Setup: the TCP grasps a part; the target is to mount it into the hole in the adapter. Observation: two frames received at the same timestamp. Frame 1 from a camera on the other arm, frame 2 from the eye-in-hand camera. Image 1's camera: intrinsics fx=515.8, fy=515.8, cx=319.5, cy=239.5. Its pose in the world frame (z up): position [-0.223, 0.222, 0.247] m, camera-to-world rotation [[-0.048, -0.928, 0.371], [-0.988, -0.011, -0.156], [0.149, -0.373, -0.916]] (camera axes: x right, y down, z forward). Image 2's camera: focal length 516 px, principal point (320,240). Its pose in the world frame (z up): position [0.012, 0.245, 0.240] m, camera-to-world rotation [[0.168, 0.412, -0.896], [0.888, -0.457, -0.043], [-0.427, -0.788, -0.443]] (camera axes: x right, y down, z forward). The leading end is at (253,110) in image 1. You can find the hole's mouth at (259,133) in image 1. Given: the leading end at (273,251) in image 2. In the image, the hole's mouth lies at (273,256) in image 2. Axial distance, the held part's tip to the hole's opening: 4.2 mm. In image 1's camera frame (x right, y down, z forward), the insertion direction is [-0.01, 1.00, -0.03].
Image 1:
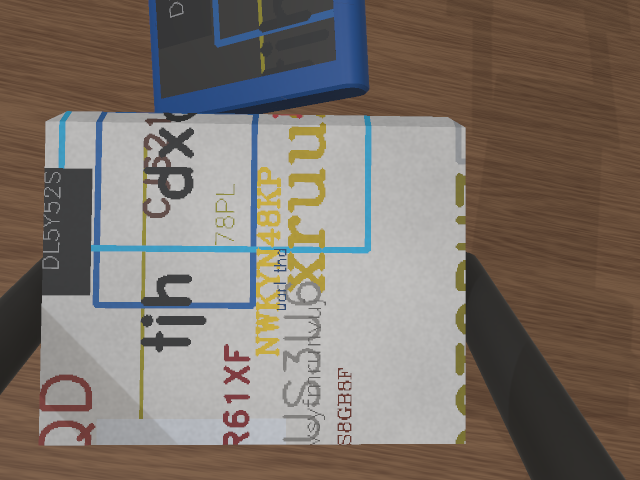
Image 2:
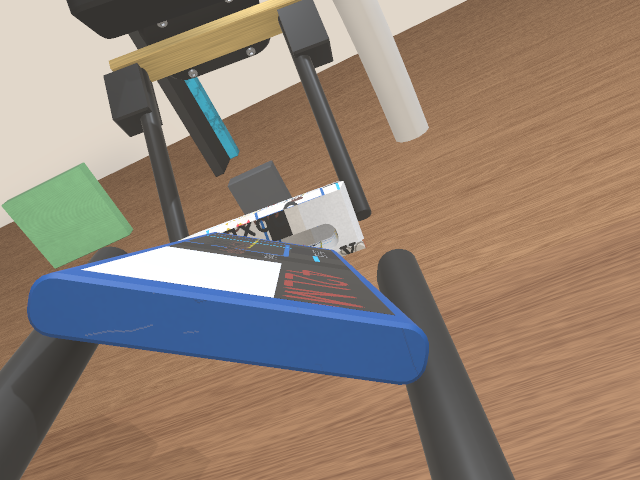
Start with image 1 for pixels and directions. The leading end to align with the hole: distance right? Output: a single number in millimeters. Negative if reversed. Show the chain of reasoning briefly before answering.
Leading end at (253,110), hole at (259,133)
Gap along the axis ≈ 4.2 mm
Pushed straight in, it lands at (253,131)
Its miss has a component of 6.1 px left
Scale that way ≈ 4.95 px/mm
Offset = 6.1 / 4.95 = 1.2 mm
Answer: 1.2
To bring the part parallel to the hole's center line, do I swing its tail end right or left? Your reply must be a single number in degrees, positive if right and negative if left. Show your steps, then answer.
Leading end at (253,110)
20 mm back along its center line: (248,11)
If it were straight, that would be at (254,12)
The difference has a component of 6.3 px left
At about 5.0 px/mm, that's 6.3 / 5.0 = 1.3 mm
Its tail end leans asin(1.3 / 20) = 4° that way, so its leading end points right
Answer: 4
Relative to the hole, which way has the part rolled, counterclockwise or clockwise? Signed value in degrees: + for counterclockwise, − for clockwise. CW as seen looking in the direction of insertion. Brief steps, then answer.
Across its leading end, its midline runs from (164,127) to (363,90)
Matched to the hole, that would run from (133,116) to (371,105)
So it's rolled about 29° clockwise
Answer: -29
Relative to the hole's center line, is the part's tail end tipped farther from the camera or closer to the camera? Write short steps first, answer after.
Leading end at (253,110)
20 mm back along its center line: (248,11)
If it were straight, that would be at (254,12)
The difference has a component of 1.5 px closer to the camera
At about 2.3 px/mm, that's 1.5 / 2.3 = 0.7 mm
Its tail end leans asin(0.7 / 20) = 2° that way, so its leading end points farther from the camera
Answer: Closer
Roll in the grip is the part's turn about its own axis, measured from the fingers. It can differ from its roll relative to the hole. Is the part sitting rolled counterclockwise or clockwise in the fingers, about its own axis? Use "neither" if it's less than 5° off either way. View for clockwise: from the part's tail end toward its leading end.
Clockwise
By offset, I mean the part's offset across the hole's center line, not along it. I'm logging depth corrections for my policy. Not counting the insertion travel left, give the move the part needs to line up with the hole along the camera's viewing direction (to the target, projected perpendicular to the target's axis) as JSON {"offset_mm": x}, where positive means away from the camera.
{"offset_mm": 2.0}
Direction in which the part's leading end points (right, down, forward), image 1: [0.05, 1.00, 0.01]
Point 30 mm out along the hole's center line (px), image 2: (265,269)
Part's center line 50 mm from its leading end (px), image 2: (265,265)
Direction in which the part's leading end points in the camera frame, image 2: [-0.05, -0.05, 1.00]
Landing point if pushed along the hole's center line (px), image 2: (273,249)
